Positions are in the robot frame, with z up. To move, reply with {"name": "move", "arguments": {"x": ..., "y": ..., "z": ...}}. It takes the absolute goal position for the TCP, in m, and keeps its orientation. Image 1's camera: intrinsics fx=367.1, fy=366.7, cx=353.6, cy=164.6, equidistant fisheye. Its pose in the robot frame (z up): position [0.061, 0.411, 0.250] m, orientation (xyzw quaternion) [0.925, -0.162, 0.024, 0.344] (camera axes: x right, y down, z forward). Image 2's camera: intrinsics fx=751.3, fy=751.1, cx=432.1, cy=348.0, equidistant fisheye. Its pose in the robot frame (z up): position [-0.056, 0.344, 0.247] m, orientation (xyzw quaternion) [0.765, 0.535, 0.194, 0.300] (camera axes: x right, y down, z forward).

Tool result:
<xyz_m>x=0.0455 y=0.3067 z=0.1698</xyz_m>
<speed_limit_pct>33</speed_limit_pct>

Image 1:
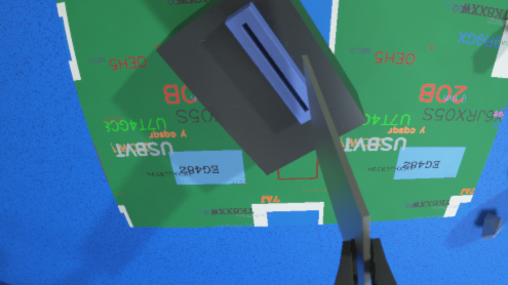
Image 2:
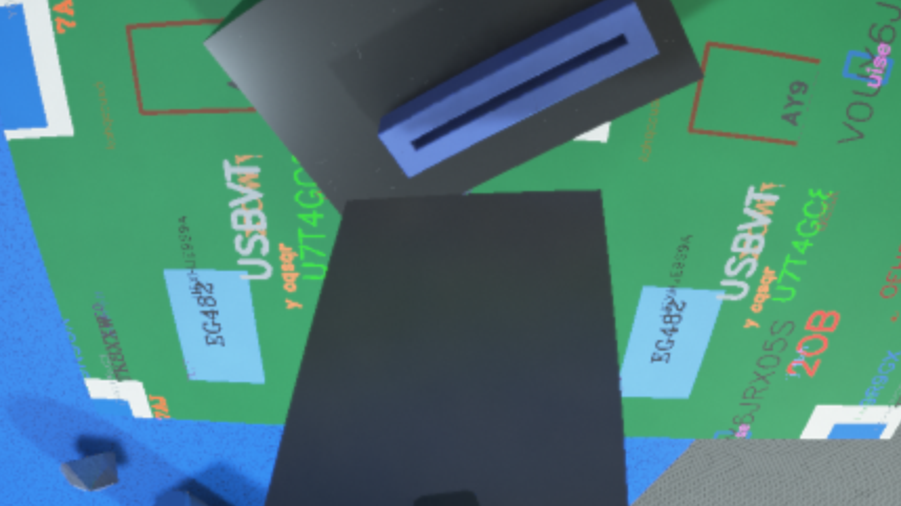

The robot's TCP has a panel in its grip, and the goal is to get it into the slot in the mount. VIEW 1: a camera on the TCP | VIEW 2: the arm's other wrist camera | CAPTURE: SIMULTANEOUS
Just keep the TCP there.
{"name": "move", "arguments": {"x": 0.0455, "y": 0.3067, "z": 0.1698}}
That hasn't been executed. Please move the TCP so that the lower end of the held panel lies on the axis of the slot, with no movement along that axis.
{"name": "move", "arguments": {"x": 0.0323, "y": 0.3244, "z": 0.1698}}
